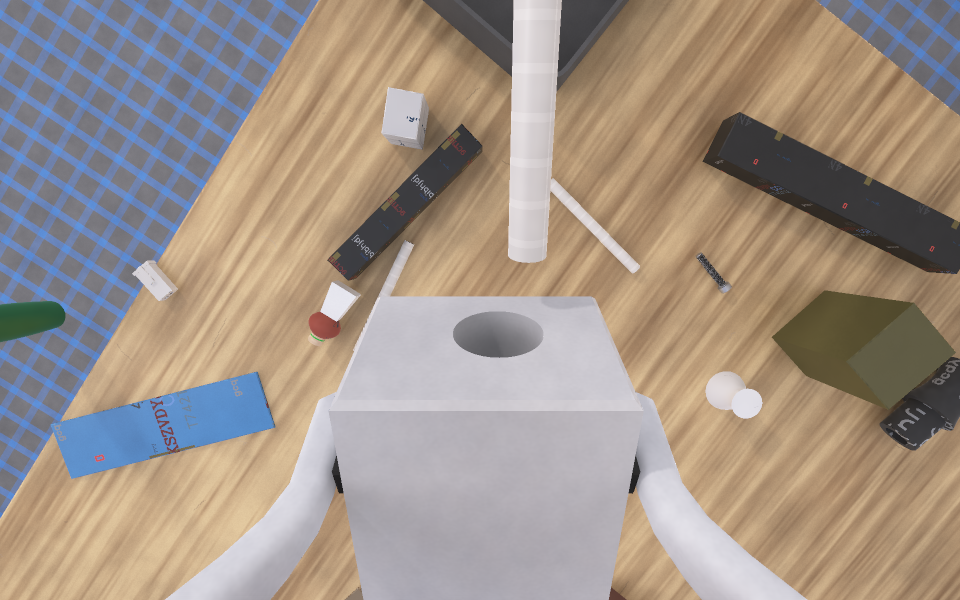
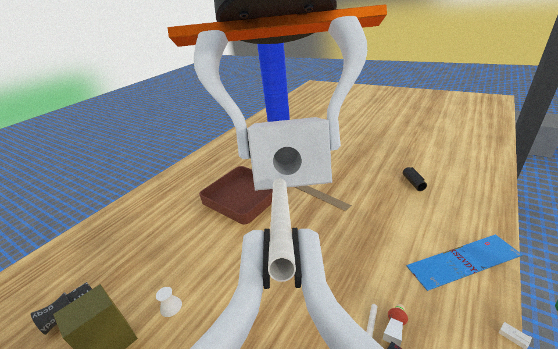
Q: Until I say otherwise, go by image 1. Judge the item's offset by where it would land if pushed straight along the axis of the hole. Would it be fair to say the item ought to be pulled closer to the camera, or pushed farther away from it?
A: pulled

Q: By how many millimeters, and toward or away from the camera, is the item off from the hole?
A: 10.3 mm away from the camera.

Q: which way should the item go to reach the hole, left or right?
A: left
